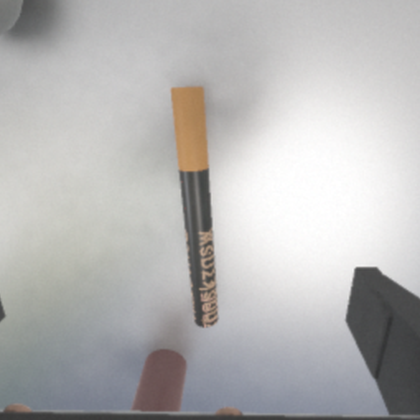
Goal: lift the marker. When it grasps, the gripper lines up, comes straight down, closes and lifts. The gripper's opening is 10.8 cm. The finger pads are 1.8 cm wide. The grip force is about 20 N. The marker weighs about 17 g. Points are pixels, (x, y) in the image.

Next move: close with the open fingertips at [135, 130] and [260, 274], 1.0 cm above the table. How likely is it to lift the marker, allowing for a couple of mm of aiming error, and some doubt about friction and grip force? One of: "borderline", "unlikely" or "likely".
borderline
